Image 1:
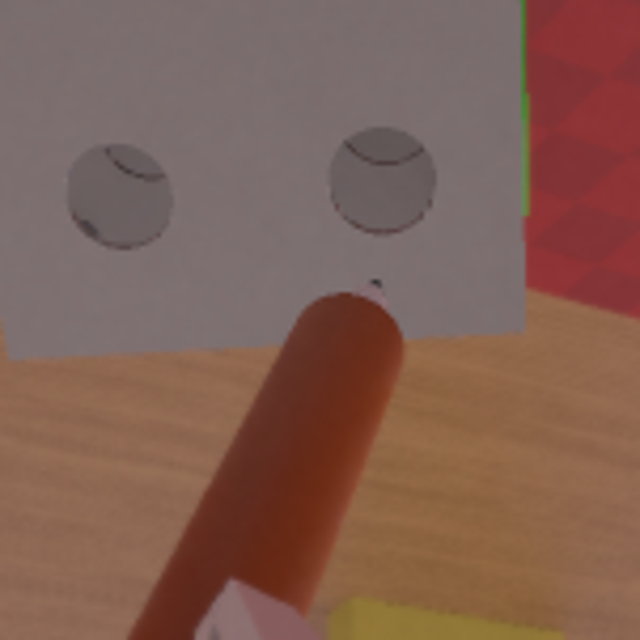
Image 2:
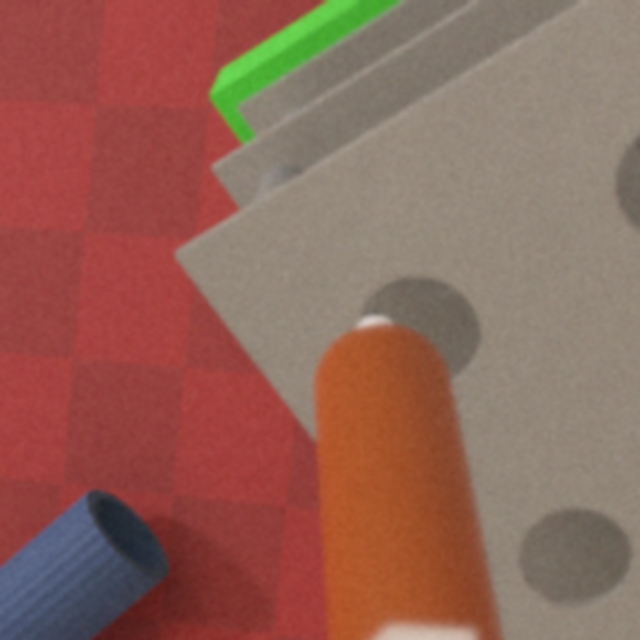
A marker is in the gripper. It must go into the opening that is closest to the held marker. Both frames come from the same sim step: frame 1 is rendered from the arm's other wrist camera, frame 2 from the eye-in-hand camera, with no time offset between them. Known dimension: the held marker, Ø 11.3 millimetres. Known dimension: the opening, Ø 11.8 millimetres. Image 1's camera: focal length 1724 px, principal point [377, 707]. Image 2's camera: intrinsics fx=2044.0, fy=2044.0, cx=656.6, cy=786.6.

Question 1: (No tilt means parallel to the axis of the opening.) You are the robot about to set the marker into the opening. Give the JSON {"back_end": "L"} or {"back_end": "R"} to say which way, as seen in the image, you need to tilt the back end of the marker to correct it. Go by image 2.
{"back_end": "L"}

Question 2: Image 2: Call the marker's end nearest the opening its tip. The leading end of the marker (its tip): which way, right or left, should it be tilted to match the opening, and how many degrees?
Right, 6.8°

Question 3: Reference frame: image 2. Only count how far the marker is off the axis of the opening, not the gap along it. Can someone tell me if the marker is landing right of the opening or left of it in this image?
It's landing left of it.

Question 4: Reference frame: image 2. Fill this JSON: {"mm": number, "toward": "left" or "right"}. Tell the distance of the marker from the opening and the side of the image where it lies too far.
{"mm": 4, "toward": "left"}

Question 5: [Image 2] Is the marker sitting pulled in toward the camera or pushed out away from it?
Pulled in toward the camera, 6 mm.

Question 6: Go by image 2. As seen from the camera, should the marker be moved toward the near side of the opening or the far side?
far

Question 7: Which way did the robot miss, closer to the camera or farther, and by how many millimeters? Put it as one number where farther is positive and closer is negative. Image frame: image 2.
-6 mm

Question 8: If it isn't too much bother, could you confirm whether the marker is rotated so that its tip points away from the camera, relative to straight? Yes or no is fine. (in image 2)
Yes

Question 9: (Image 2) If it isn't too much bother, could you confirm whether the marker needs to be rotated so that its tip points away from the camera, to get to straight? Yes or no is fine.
No
